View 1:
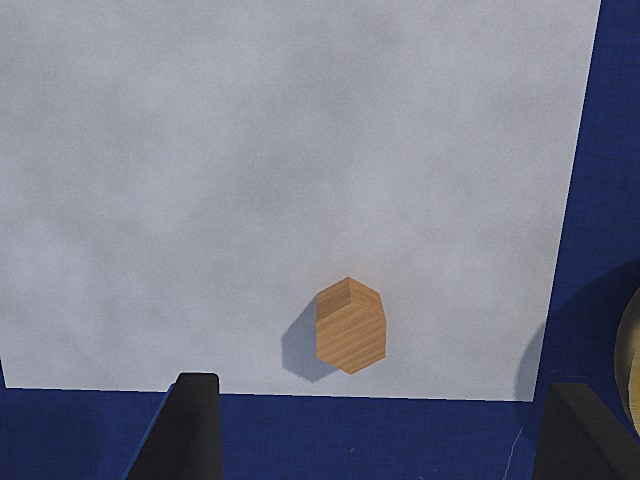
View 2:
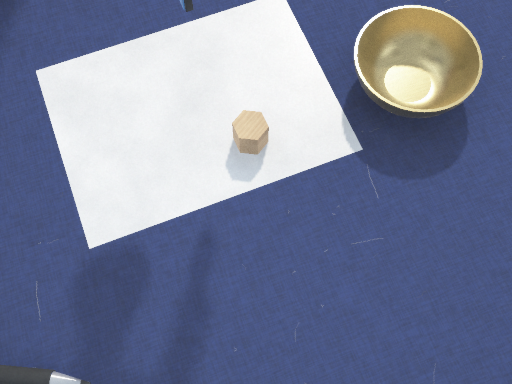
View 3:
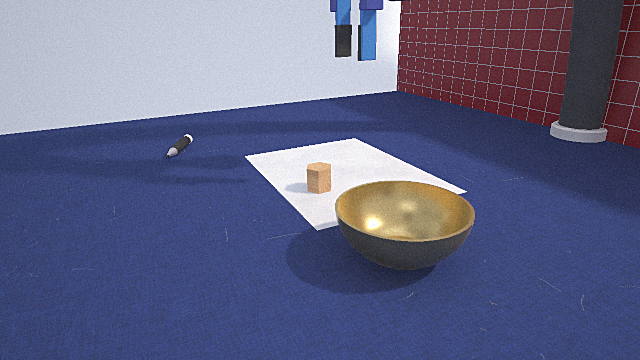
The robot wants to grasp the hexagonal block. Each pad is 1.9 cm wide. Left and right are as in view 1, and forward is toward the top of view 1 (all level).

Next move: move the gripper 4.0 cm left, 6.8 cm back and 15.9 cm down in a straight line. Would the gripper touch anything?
Yes
